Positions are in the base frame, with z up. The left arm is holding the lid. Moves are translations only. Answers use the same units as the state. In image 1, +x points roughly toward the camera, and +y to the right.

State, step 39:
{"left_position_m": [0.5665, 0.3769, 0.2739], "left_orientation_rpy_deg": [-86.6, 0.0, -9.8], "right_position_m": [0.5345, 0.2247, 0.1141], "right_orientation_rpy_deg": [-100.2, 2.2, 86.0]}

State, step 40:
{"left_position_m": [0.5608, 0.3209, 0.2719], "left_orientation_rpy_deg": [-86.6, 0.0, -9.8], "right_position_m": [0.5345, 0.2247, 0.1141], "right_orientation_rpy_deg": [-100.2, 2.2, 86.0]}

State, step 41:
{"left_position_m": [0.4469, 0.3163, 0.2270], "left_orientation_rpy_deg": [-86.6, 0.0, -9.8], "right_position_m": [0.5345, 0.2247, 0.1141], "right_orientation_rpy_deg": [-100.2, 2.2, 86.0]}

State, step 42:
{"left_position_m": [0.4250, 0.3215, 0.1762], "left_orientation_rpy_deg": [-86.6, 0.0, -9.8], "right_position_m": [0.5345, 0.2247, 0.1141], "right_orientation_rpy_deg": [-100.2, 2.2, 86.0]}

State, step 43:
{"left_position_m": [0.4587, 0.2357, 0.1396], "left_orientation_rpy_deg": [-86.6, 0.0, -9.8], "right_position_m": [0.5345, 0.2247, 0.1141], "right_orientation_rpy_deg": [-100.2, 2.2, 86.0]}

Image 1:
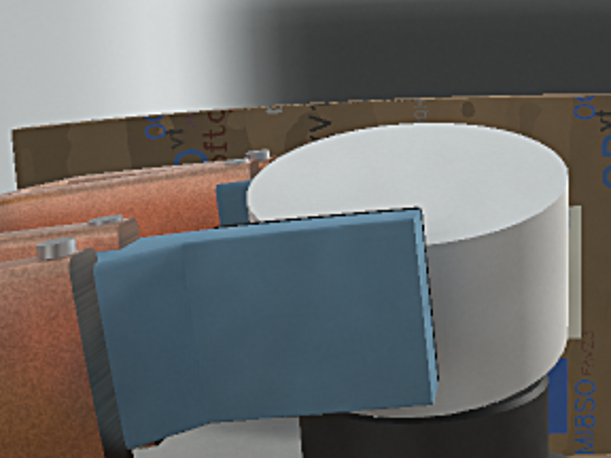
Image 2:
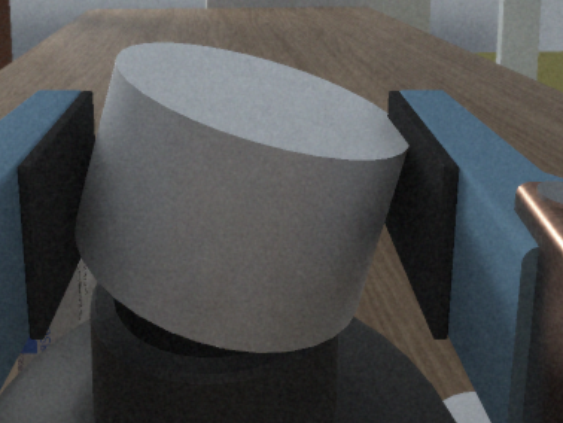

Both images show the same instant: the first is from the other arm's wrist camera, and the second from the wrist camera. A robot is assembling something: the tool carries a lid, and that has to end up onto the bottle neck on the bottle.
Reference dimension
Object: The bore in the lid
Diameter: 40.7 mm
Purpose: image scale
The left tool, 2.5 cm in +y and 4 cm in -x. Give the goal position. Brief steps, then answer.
Now at [0.4587, 0.2357, 0.1396]
Move by [-0.0400, 0.0250, 0.0000]
x: 0.4587 - 0.0400 = 0.4187
y: 0.2357 + 0.0250 = 0.2607
z: 0.1396 + 0.0000 = 0.1396
Final answer: [0.4187, 0.2607, 0.1396]
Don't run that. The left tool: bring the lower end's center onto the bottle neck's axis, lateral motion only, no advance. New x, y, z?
[0.4582, 0.2360, 0.1396]
